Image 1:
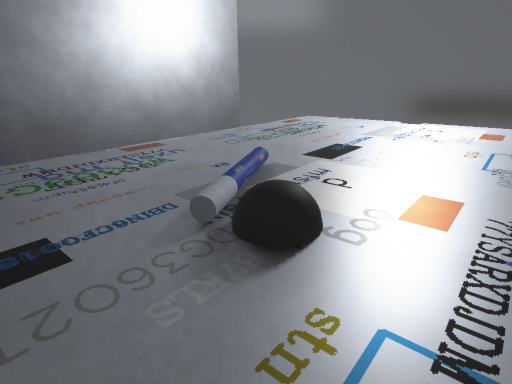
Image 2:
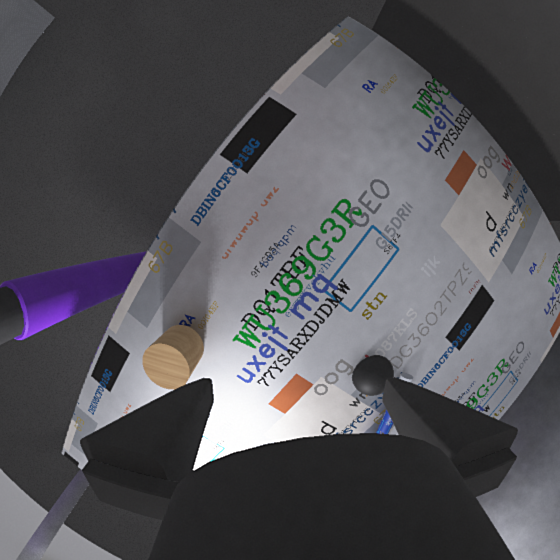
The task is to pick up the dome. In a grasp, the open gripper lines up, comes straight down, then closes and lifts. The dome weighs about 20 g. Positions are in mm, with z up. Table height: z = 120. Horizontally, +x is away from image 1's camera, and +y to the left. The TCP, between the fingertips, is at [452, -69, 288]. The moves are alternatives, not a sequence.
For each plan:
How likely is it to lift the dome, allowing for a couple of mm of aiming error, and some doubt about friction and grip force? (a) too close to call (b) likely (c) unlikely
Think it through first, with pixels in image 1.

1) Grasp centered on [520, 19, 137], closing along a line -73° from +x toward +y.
Open fingertips: [208, 229] and [361, 208]
Their height above the table: 17 mm
Way in: clear.
Between the pads: nothing. They close 4 mm to the side of it.
Answer: c

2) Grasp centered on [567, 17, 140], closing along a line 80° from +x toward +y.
Open fingertips: [225, 178] and [351, 183]
Their height above the table: 20 mm
Way in: clear.
The fingers overlap it by 2 mm from their tips.
They only catch its edge, so the first finger pushes it aside.
Answer: c
